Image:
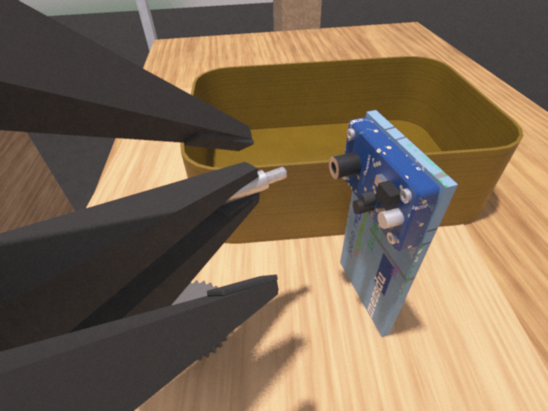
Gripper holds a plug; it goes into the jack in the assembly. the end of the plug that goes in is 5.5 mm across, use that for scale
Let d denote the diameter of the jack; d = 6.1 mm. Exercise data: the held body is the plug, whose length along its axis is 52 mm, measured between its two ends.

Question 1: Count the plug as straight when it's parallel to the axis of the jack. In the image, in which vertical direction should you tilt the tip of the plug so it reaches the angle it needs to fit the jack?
Down
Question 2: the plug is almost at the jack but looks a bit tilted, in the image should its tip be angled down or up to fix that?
its tip should be angled down.
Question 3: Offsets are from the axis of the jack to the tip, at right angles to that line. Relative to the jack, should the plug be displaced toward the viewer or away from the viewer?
Away from the viewer
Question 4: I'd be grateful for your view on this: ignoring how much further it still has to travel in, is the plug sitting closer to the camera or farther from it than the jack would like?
closer
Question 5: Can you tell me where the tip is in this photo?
(285, 171)
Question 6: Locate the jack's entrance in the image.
(333, 167)
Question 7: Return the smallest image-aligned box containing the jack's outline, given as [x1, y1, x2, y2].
[331, 161, 336, 174]
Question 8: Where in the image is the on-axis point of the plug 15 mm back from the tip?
(256, 182)
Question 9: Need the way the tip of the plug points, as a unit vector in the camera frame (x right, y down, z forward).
[0.89, -0.34, 0.30]
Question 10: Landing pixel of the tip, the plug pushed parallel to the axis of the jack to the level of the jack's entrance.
(334, 161)
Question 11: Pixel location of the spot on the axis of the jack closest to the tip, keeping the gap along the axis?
(285, 178)
